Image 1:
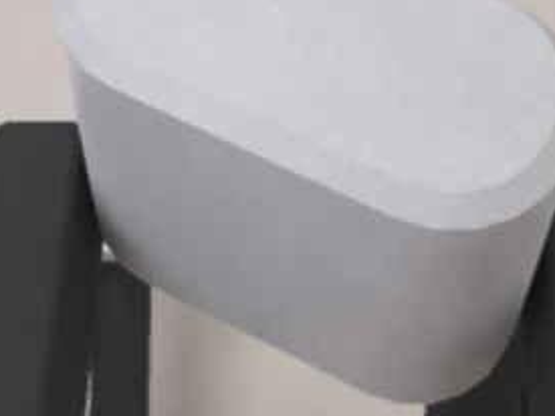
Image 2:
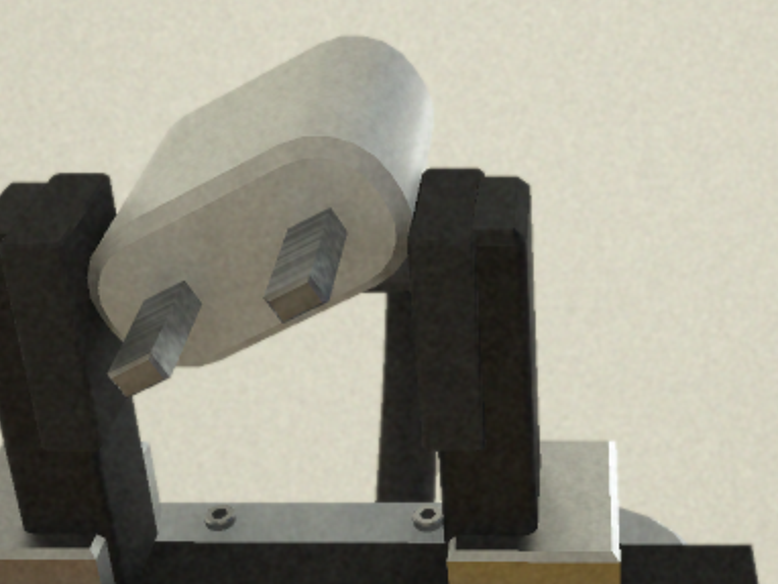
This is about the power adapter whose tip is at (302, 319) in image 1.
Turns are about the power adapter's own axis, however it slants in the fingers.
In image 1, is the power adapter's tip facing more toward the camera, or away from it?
Away
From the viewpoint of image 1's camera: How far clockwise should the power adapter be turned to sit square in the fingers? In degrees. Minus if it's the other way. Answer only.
-27
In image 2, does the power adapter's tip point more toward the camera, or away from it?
Toward
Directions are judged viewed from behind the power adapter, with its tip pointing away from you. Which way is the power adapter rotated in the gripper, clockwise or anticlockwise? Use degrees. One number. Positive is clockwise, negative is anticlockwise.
27
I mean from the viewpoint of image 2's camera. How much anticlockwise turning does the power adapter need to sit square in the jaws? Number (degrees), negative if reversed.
-27
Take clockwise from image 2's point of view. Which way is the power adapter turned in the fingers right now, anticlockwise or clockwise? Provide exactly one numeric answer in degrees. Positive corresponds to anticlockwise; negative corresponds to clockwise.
27
